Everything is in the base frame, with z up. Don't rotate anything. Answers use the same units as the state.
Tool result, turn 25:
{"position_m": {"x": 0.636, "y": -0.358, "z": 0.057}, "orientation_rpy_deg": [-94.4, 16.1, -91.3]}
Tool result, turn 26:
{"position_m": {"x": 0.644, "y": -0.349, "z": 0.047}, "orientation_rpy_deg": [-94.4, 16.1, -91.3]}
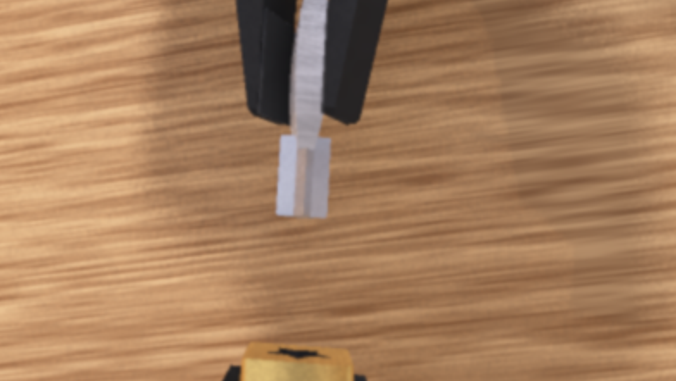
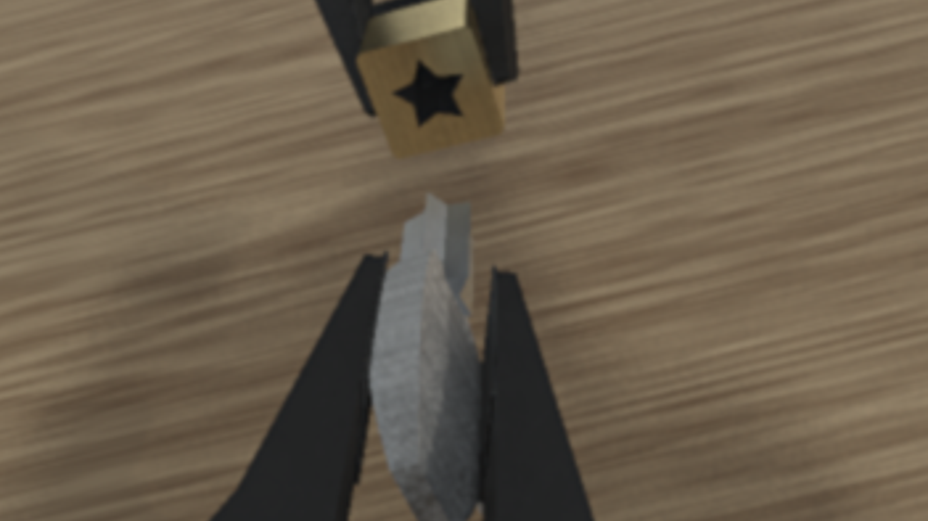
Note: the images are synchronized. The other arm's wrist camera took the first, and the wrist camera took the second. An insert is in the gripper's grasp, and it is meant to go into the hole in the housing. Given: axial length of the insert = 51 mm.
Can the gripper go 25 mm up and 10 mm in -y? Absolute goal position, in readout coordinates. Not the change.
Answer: {"x": 0.644, "y": -0.359, "z": 0.072}
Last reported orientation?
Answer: [-94.4, 16.1, -91.3]
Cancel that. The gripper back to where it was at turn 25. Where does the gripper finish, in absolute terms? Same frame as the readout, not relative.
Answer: {"x": 0.636, "y": -0.358, "z": 0.057}
